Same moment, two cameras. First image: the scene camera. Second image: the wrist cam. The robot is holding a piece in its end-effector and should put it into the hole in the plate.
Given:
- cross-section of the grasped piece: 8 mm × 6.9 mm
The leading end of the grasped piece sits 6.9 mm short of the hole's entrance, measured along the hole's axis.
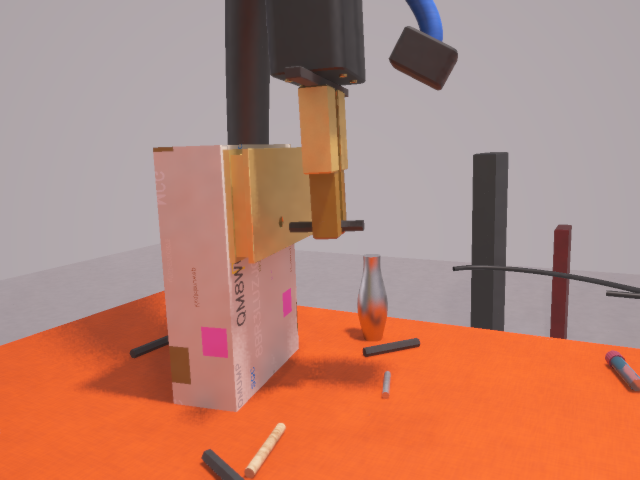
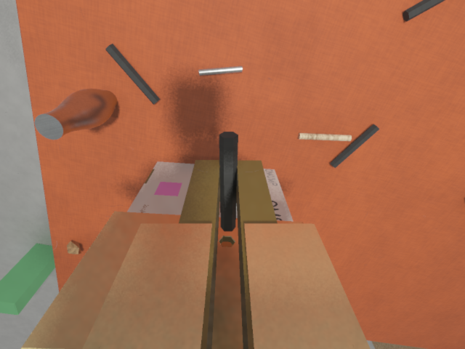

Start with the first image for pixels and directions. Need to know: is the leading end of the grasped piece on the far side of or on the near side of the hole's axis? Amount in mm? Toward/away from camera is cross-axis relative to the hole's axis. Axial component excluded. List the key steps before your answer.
The first image: tip at (290,227), hole at (281,222)
The second image: tip at (228,226), hole at (226,241)
Let g be the gap along the axis, d the offset away from the first image's camera, and s the offset downward in the first image
s ≈ 3.4 mm
In the first image it looks 6.6 mm out along the axis: 0.93 g + 0.38 d = 6.6
In the second image it looks -0.1 mm across the axis (right is positive): -1.0 d + 0.08 s = -0.1
Solving: g = 6.9 mm, d = 0.4 mm
Answer: far side, 0.4 mm

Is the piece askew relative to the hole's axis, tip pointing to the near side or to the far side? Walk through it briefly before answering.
If it were straight, the piece would be seen about 69° from end-on
It's seen about 72° from end-on
Its rear end leans 72 - 69 = 3° to the far side, so its tip points to the near side
Answer: near side

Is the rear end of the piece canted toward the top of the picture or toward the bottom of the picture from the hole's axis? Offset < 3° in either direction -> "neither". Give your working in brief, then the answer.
Tip at (290,227)
50 mm back along its center line: (361,225)
If it were straight, that would be at (360,228)
The difference has a component of 2.8 px toward the top of the picture
At about 1.49 px/mm, that's 2.8 / 1.49 = 1.9 mm
Its rear end leans asin(1.9 / 50) = 2° that way, so its tip points toward the bottom of the picture
Answer: neither

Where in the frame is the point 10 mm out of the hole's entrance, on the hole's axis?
(294,222)

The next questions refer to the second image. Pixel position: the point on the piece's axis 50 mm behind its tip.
(228,137)

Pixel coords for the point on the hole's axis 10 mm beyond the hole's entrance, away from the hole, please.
(228,226)

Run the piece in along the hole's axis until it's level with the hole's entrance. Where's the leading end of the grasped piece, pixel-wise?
(227,236)

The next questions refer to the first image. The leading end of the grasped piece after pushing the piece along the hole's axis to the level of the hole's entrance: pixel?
(281,227)

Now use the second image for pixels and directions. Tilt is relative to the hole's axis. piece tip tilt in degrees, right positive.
4

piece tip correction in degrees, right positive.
-4
